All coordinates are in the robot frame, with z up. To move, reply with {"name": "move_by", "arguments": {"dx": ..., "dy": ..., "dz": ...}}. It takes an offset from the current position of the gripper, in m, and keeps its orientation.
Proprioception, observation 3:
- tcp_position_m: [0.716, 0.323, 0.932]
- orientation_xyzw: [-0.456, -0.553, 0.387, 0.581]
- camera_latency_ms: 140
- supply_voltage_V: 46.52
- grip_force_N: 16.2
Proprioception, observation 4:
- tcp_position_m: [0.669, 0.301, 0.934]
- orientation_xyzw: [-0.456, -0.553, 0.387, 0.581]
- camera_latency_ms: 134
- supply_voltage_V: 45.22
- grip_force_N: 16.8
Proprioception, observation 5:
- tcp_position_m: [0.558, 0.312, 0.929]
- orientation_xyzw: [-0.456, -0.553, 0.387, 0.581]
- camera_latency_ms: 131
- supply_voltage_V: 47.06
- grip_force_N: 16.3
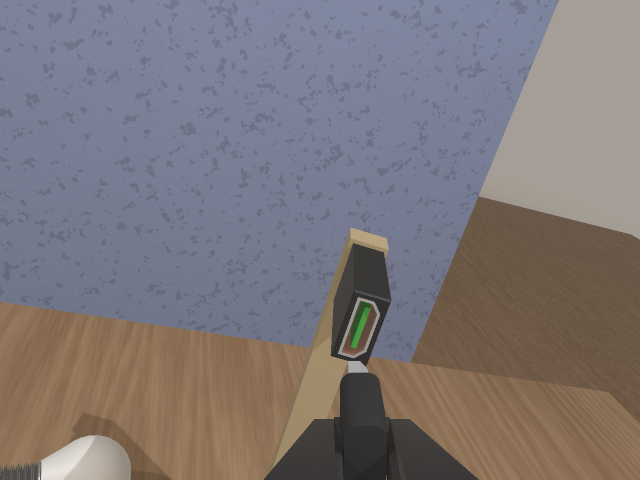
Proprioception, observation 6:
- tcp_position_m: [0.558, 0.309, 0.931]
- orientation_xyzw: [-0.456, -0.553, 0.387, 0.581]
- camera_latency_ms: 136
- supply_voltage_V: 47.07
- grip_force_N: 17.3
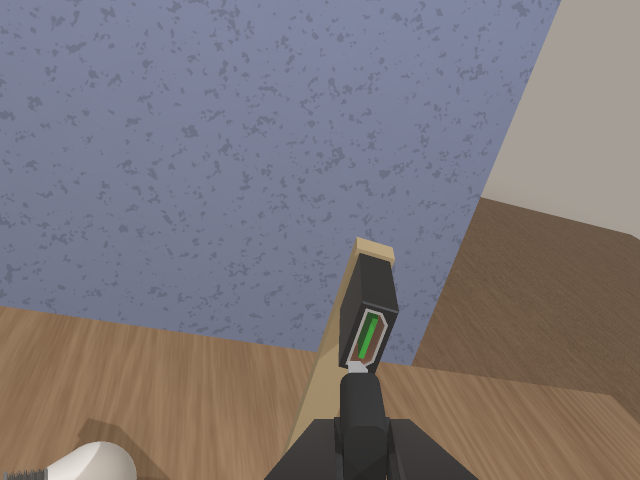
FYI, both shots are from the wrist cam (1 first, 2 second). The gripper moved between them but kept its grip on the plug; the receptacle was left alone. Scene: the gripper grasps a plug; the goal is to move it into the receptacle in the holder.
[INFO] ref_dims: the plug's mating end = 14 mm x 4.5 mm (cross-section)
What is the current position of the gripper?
[0.558, 0.309, 0.931]
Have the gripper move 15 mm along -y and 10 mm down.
{"name": "move_by", "arguments": {"dx": 0.000, "dy": -0.015, "dz": -0.010}}
